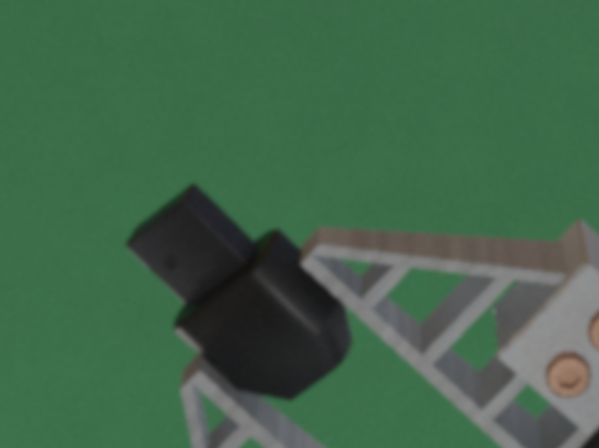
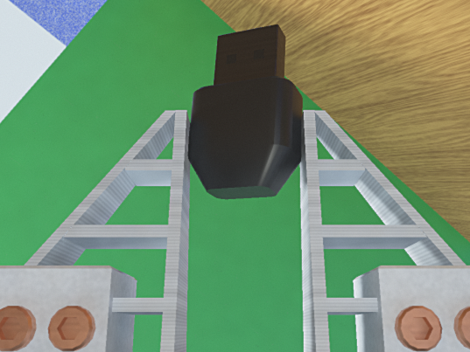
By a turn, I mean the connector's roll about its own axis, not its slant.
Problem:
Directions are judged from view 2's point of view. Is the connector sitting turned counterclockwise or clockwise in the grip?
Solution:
Counterclockwise

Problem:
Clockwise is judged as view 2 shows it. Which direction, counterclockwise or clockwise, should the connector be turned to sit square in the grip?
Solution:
Clockwise

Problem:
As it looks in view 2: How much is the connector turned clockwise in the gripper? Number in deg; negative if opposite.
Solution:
-23

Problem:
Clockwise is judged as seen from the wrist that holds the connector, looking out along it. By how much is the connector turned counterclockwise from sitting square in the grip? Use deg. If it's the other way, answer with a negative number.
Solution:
23
